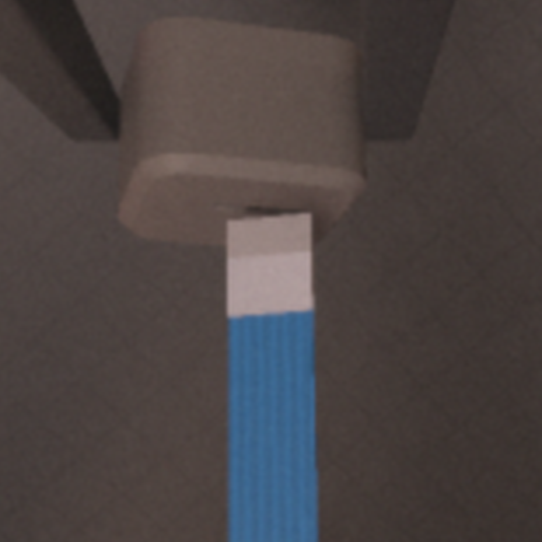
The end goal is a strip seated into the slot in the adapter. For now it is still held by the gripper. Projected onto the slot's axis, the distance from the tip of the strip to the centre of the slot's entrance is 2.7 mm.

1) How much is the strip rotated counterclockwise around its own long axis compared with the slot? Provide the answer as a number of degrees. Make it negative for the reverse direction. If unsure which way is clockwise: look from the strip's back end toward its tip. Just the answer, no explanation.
+29
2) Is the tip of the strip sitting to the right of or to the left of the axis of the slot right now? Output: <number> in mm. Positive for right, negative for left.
+1
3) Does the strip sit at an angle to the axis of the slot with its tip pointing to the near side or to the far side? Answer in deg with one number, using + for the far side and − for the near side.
0
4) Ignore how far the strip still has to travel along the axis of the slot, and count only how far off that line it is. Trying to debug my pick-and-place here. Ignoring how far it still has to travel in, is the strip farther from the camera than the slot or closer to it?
Closer
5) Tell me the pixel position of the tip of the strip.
(269, 217)
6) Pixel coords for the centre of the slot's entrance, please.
(261, 210)
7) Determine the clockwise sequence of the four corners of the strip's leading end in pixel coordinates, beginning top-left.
(227, 220), (310, 213), (311, 214), (229, 222)
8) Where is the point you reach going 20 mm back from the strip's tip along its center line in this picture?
(271, 414)
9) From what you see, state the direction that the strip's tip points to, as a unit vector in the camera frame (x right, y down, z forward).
[-0.03, -0.96, 0.28]
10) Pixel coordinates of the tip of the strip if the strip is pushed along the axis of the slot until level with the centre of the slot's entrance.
(269, 192)
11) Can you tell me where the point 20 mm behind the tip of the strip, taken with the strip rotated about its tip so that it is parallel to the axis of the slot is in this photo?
(271, 414)
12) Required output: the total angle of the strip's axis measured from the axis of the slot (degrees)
0
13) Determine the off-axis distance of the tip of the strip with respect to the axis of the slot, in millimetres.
5
